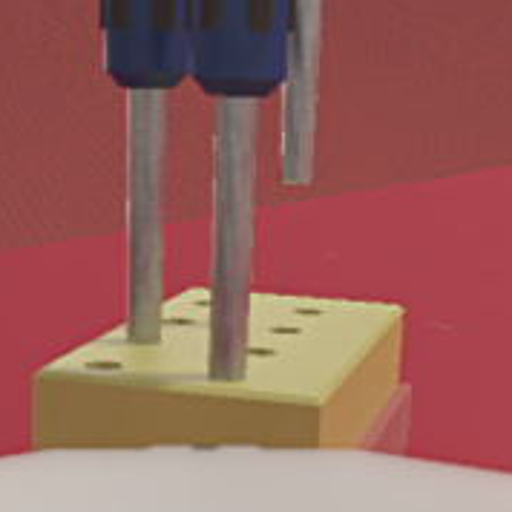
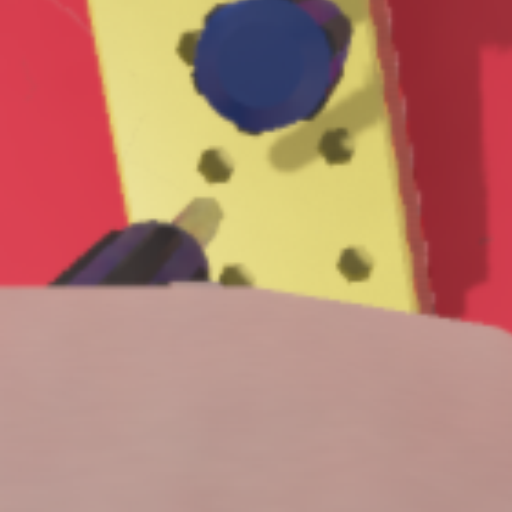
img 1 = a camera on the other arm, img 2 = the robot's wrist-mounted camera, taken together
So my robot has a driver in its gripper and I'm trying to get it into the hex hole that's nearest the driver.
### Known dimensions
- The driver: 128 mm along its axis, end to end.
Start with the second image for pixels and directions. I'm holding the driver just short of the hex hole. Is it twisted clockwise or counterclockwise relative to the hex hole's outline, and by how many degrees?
Clockwise, 11 degrees.
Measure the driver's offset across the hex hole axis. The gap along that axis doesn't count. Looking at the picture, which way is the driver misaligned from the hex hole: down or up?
Down
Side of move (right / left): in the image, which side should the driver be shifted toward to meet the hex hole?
Left
